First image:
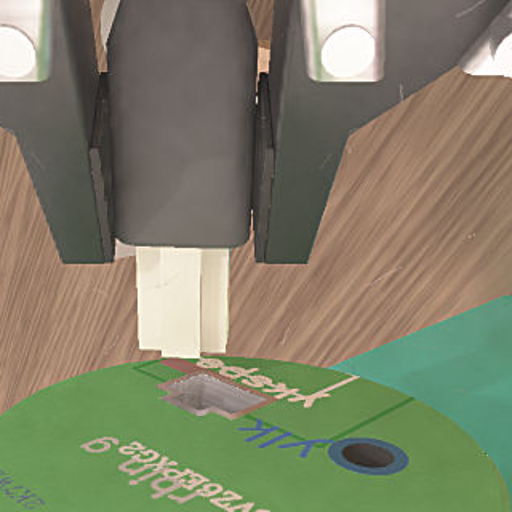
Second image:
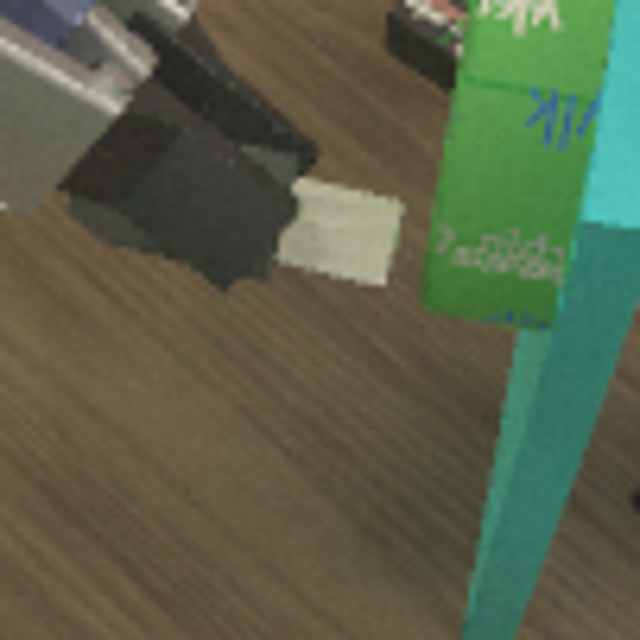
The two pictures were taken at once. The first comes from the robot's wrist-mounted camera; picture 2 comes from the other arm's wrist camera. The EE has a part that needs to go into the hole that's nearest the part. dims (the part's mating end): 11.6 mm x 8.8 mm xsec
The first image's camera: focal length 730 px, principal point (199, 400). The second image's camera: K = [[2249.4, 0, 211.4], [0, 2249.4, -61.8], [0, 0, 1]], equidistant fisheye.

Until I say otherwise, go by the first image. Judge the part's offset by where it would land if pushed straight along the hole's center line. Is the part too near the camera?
No
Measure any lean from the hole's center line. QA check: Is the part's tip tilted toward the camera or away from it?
The tip is tilted 3° away from the camera.
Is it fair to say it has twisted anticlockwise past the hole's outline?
Yes
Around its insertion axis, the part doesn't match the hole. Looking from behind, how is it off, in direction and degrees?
Counter-clockwise by 40°
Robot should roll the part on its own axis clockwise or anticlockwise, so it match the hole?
clockwise
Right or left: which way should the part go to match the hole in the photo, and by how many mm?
Right, 4.4 mm
